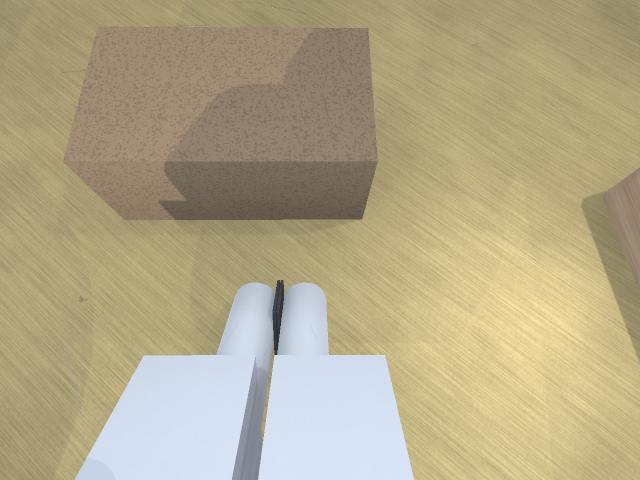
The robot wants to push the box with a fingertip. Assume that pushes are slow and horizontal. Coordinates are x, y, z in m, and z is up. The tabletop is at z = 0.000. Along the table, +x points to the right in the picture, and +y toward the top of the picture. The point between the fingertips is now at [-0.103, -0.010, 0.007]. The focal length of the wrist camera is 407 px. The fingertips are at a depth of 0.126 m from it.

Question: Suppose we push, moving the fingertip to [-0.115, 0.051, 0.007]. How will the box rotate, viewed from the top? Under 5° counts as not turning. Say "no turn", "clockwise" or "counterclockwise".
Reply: counterclockwise

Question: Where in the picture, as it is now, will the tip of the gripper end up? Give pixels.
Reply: [252, 135]

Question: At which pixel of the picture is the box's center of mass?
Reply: [239, 129]

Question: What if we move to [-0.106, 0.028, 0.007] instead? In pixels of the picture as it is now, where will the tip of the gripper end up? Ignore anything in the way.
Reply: [275, 191]

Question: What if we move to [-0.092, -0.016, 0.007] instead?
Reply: [313, 319]

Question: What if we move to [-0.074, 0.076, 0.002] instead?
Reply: [362, 90]
